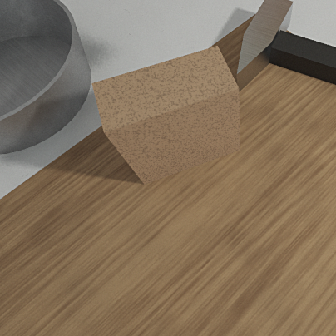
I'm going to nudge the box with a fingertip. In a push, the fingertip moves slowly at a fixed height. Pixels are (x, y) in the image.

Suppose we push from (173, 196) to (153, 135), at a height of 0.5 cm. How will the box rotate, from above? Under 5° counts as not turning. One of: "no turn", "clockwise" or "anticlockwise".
clockwise
